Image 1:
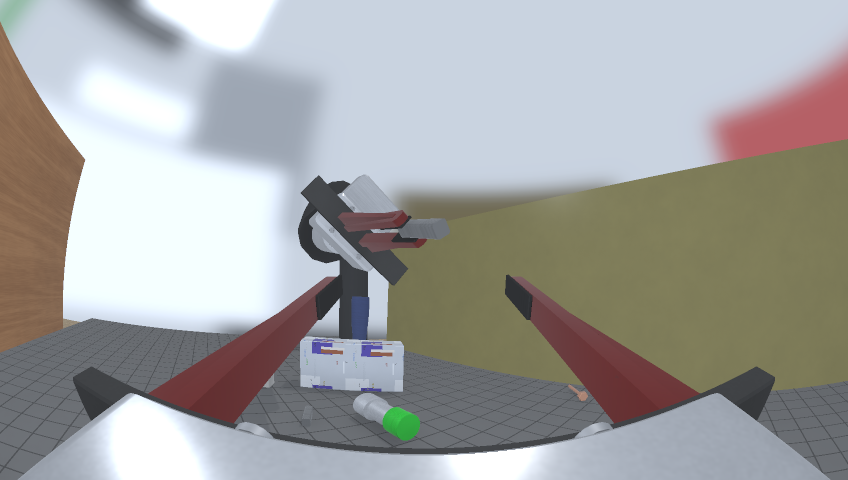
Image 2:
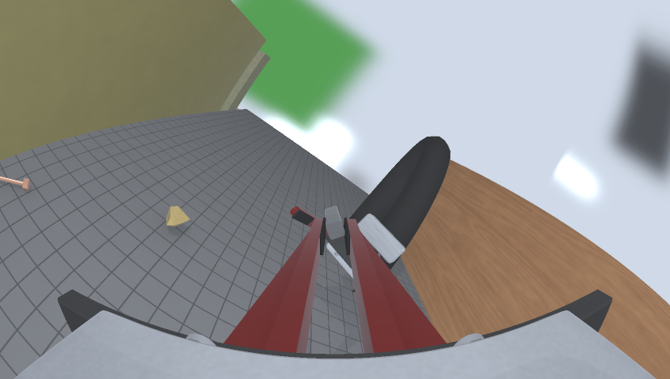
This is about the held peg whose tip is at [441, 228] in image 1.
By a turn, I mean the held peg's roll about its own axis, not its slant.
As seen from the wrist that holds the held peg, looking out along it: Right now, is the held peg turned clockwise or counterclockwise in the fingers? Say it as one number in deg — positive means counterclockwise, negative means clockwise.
+19

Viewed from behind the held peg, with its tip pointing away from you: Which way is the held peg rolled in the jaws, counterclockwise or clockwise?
counterclockwise

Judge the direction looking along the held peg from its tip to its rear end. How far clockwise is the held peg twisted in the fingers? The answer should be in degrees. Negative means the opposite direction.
+19
